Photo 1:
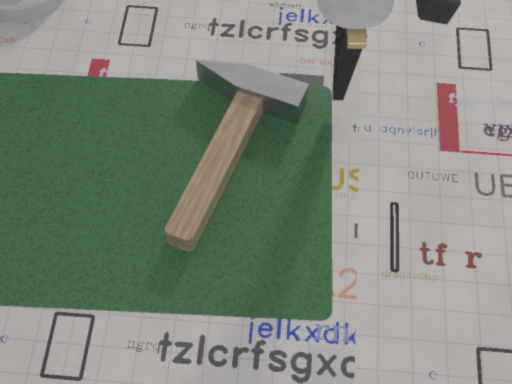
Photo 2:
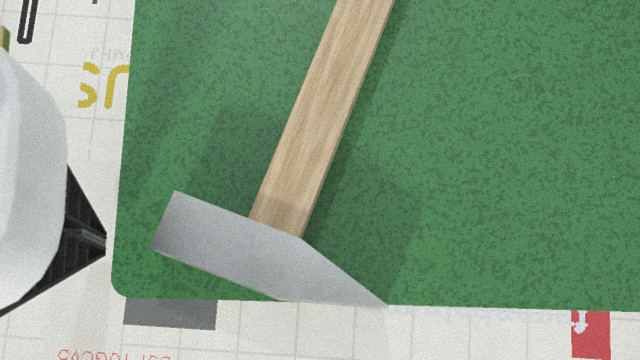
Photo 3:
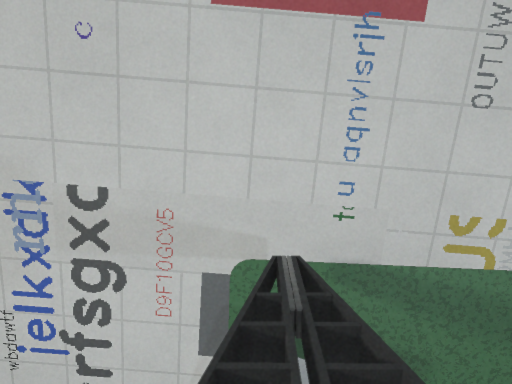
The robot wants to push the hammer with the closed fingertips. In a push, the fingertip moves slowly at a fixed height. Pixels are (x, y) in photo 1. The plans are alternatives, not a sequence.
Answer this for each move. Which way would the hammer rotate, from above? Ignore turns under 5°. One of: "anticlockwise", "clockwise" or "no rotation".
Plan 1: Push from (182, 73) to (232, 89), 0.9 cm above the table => clockwise
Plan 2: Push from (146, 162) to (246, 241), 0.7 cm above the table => anticlockwise
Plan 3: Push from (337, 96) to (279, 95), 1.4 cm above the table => no rotation
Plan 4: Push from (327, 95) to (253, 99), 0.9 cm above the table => no rotation
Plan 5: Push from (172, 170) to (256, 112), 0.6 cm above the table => anticlockwise
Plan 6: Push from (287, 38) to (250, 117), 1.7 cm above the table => clockwise
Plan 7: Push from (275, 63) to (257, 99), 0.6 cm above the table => no rotation
